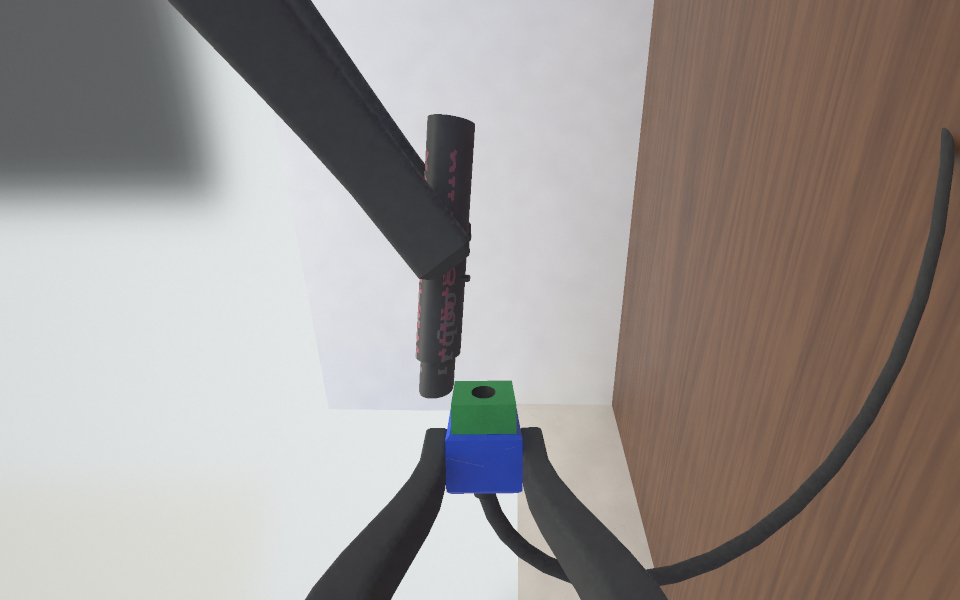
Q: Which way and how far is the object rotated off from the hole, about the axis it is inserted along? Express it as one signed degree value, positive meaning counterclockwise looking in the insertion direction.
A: -14°

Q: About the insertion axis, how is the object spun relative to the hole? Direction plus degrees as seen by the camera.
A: CW 14°

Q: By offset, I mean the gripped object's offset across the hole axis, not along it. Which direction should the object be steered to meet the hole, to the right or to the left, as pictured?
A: It should be steered to the right.

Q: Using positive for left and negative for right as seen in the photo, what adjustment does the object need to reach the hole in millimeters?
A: -10.2 mm

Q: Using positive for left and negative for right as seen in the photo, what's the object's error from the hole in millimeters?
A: +10.2 mm

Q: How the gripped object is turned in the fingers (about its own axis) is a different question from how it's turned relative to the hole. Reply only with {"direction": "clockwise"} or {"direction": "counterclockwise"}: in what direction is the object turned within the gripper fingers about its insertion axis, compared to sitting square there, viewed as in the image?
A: {"direction": "clockwise"}

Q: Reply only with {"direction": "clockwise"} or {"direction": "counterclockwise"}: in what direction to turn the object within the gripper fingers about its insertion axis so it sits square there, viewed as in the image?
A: {"direction": "counterclockwise"}

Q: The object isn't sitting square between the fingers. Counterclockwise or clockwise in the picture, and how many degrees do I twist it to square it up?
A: Counterclockwise, 14°

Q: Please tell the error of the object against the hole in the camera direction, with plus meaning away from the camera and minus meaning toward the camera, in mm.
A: -48.1 mm

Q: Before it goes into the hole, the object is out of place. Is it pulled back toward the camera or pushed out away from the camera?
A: Pulled back

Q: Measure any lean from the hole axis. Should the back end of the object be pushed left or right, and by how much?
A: Left, 5°
